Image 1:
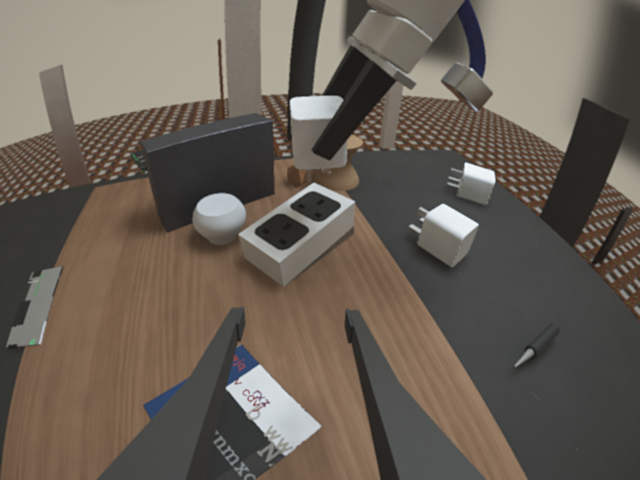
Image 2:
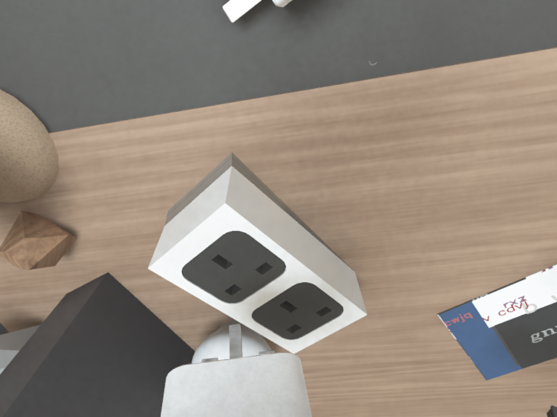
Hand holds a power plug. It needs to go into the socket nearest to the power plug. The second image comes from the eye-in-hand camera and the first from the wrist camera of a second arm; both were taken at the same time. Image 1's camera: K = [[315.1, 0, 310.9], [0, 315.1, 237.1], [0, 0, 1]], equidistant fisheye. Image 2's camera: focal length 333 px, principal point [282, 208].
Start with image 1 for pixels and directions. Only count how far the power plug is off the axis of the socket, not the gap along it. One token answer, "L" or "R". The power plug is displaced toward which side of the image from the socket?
R
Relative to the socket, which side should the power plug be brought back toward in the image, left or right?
Left
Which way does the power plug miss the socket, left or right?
right
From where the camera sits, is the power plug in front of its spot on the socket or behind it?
in front
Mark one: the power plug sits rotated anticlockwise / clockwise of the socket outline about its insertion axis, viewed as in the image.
clockwise
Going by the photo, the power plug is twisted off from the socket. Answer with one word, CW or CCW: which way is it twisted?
CW
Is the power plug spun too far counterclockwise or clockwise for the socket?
Clockwise
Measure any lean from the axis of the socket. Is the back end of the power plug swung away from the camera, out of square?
No
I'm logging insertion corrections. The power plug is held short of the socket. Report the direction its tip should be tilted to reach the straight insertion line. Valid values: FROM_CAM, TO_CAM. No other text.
TO_CAM
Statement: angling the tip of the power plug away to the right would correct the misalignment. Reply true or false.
true
